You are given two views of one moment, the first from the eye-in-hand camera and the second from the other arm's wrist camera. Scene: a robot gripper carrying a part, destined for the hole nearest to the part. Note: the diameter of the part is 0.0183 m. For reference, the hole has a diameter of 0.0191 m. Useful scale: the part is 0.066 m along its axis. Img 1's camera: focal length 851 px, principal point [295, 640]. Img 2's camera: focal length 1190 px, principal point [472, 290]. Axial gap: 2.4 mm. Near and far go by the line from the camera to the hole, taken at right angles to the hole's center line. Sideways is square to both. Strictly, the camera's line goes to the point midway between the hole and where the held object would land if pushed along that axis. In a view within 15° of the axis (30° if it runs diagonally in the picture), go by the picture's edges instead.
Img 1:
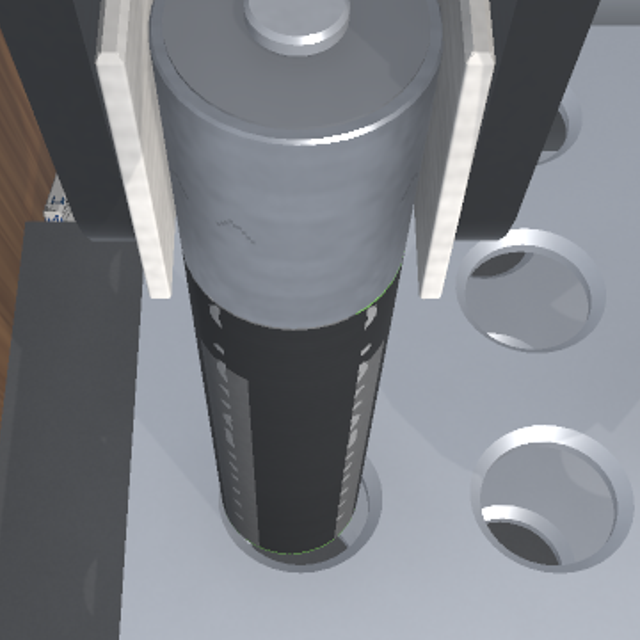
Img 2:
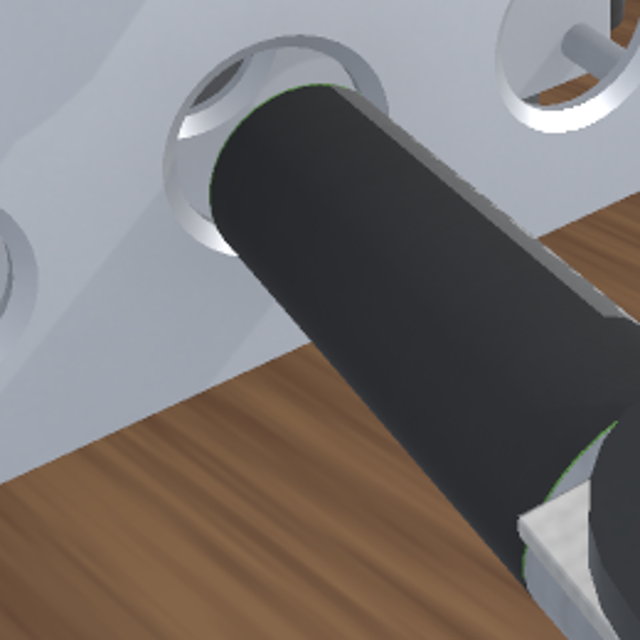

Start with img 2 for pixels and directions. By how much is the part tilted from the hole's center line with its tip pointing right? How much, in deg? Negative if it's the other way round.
-2
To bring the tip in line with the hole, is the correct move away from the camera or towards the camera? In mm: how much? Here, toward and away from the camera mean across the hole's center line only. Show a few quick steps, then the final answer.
Img 2: tip at [301, 174], hole at [281, 151]
Img 1: tip at [289, 491], hole at [300, 496]
Let g be the gap along the axis, d the offset away from img 2's camera, and s the offset to the right in img 2
s ≈ -0.2 mm
In img 2 it looks 2.7 mm out along the axis: 0.61 g + 0.79 d = 2.7
In img 1 it looks 0.6 mm out along the axis: 0.46 g - 0.41 d - 0.79 s = 0.6
Solving: g = 2.4 mm, d = 1.6 mm
Answer: 1.6 mm towards
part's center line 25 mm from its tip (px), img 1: [291, 387]
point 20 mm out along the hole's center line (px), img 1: [302, 416]
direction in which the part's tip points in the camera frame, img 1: [-0.01, 0.28, 0.96]
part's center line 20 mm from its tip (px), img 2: [416, 287]
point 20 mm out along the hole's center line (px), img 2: [388, 264]
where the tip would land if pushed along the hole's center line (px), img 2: [289, 162]
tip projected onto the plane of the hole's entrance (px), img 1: [289, 500]
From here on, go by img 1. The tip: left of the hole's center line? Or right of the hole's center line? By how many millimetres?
1.5 mm left
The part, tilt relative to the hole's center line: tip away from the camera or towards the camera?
away
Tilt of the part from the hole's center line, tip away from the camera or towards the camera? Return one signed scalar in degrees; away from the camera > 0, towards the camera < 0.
2
